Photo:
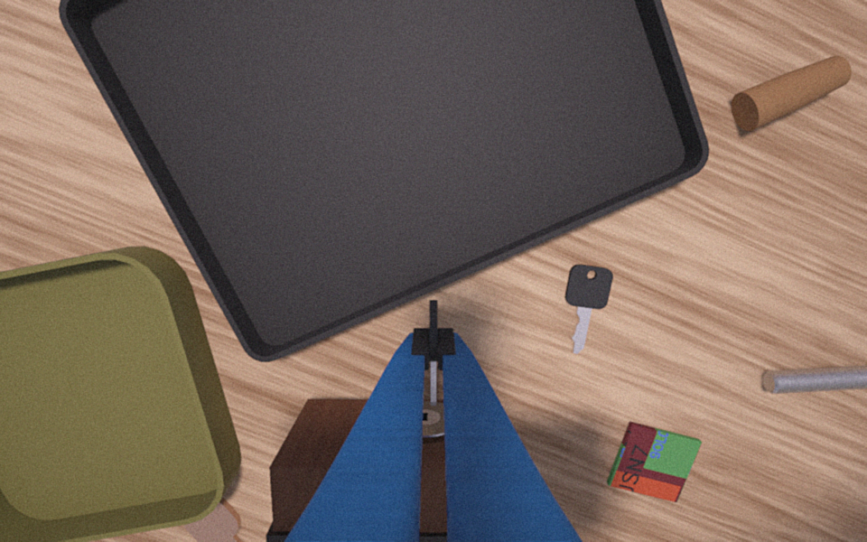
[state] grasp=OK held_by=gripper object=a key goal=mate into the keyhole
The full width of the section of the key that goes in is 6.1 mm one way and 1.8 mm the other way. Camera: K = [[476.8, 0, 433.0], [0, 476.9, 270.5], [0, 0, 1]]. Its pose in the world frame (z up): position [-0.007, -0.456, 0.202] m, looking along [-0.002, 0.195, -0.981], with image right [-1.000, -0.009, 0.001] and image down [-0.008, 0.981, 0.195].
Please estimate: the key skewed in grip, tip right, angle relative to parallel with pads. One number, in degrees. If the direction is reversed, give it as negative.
0
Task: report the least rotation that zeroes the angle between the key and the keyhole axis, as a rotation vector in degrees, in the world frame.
[7, 0, 0]
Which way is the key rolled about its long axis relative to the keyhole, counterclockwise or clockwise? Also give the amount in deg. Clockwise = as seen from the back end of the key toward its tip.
Unclear from this view: probably between 19 degrees clockwise and 10 degrees counterclockwise. A closer look or another angle would help.
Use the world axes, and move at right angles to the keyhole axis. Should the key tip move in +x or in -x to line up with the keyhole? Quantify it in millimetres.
3.2 mm +x
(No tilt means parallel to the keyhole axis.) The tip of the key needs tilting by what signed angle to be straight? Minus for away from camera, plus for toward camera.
+7°
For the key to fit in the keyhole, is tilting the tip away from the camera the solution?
No
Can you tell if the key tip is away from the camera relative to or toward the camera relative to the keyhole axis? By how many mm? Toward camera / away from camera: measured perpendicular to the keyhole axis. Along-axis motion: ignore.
9.8 mm toward
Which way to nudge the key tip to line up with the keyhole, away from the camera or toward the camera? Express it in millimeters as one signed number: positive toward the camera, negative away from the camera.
-9.8
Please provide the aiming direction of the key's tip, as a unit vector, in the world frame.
[-0.01, 0.99, -0.12]
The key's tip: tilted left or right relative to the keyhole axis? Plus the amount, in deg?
1 degree right
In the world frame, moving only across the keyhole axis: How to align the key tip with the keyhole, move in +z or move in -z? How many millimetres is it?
9.8 mm -z
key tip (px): (433, 403)
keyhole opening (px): (425, 417)
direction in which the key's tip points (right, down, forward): [0.00, 0.95, 0.31]
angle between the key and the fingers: 90 degrees
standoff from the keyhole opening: 10.6 mm
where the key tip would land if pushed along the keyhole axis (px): (433, 429)
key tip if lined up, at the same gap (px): (425, 392)
